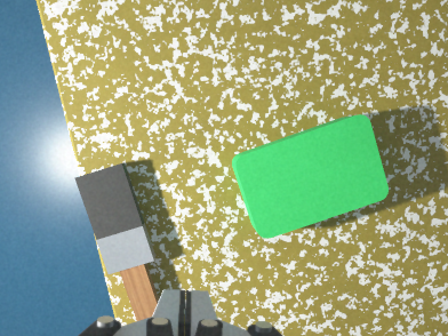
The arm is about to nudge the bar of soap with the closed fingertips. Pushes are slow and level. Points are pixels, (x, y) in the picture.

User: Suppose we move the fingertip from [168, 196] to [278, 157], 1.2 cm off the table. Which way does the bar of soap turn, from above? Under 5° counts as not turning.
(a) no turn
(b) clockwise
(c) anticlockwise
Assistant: b
